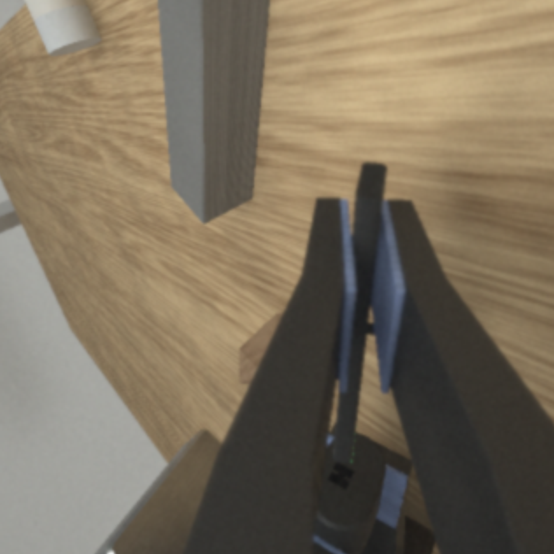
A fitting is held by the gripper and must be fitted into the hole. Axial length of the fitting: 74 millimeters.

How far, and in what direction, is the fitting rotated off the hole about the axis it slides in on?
16 degrees counterclockwise
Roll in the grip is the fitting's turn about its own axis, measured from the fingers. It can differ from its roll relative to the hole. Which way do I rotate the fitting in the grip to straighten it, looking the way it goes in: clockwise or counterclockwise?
counterclockwise
